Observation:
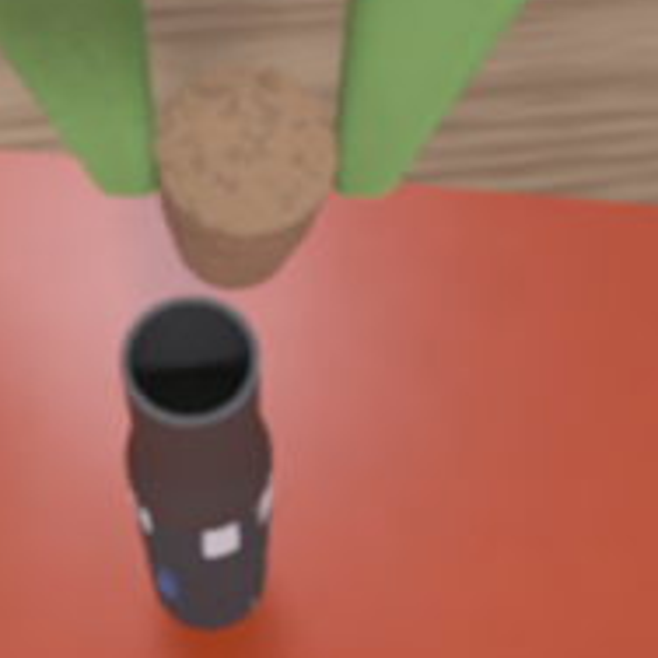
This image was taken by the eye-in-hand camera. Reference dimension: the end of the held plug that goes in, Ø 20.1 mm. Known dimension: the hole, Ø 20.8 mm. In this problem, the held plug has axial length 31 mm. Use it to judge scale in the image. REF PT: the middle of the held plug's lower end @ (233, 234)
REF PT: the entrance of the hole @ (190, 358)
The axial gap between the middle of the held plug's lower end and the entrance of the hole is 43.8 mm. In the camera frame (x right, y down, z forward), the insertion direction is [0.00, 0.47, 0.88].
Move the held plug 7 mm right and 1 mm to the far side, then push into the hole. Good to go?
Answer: Not yet. That move goes the wrong way. Swing the held plug's tail end 2.7° left and 10.1° to the far side, pivoting on its bottom. Shift the held plug 7 mm left and 1 mm to the far side. Then slide it straight in.

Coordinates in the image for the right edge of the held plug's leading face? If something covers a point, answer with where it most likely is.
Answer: (291, 232)

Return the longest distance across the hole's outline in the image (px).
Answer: 125

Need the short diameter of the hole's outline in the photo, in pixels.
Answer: 114

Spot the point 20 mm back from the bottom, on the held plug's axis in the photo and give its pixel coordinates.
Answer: (241, 181)

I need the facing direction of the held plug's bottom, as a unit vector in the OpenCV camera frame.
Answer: [-0.06, 0.31, 0.95]

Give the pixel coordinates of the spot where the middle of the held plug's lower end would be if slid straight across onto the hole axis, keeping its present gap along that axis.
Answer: (178, 230)

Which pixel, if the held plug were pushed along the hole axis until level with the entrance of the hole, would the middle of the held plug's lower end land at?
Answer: (235, 362)

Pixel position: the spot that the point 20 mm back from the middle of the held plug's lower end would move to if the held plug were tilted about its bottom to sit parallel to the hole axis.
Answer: (232, 156)
